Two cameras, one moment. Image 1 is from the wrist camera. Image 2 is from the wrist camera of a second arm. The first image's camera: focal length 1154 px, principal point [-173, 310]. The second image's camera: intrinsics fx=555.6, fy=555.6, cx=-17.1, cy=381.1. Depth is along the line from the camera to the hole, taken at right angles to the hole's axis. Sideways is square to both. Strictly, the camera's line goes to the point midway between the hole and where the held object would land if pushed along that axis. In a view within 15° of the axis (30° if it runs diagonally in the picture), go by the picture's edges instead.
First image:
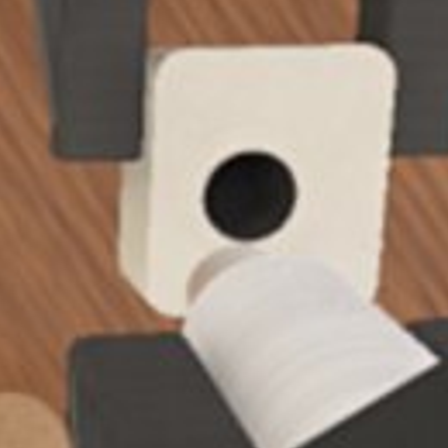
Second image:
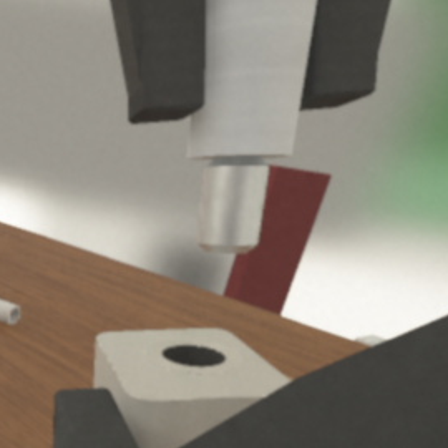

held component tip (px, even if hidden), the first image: [232, 287]
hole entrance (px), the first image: [249, 196]
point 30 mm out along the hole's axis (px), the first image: [361, 245]
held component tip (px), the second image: [224, 251]
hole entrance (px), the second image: [193, 355]
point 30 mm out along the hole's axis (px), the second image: [218, 154]
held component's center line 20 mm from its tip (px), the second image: [243, 114]
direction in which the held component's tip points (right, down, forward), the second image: [0.00, 0.95, 0.32]
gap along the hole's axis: 1.51 cm
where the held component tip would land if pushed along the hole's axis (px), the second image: [212, 340]
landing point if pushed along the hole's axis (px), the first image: [192, 258]
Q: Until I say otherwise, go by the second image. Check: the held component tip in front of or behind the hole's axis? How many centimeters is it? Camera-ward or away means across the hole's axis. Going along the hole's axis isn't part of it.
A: behind, 0.81 cm
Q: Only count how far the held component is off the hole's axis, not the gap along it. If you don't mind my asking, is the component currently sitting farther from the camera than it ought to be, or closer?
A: farther
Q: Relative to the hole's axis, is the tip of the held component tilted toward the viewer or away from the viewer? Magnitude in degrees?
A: toward, 6 deg
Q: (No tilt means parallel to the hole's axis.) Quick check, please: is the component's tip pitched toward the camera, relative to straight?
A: Yes
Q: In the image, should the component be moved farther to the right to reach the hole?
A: No
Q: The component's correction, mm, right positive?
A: -2.6 mm
